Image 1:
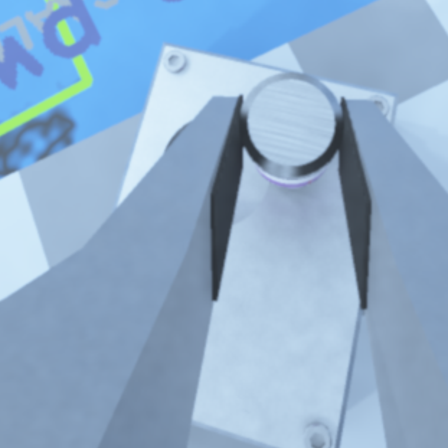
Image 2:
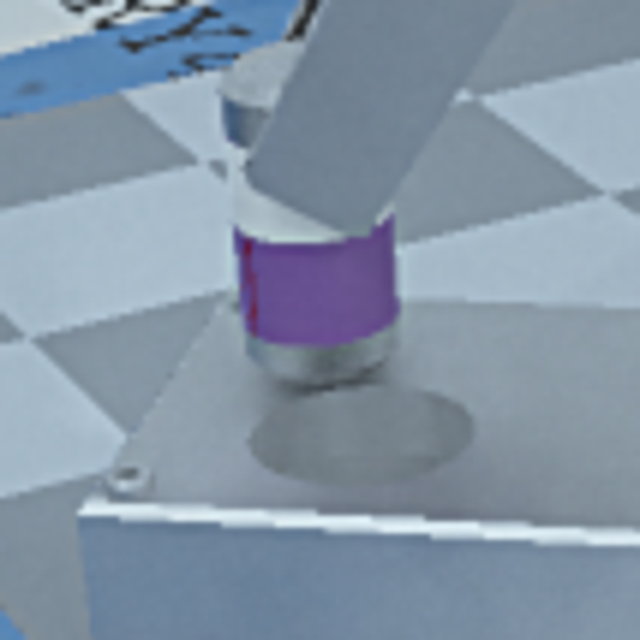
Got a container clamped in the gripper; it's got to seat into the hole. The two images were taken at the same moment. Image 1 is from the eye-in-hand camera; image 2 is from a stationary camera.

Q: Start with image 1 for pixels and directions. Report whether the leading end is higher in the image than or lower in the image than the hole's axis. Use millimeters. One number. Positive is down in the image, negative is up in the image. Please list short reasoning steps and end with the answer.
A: Leading end at [290, 147], hole at [214, 169]
Gap along the axis ≈ 2.1 mm
Pushed straight in, it lands at [290, 148]
Its miss has a component of 20.2 px up in the image
Scale that way ≈ 3.84 px/mm
Offset = 20.2 / 3.84 = 5.3 mm
Answer: -5.3
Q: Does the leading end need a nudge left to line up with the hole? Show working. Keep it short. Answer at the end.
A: Leading end at [290, 147], hole at [214, 169]
Gap along the axis ≈ 2.1 mm
Pushed straight in, it lands at [290, 148]
Its miss has a component of 76.0 px right
Scale that way ≈ 3.75 px/mm
Offset = 76.0 / 3.75 = 20.3 mm
Answer: yes
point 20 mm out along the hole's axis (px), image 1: [204, 161]
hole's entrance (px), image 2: [362, 434]
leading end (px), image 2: [324, 356]
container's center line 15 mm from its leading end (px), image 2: [315, 251]
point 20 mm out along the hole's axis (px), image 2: [351, 291]
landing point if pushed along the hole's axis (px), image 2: [325, 371]
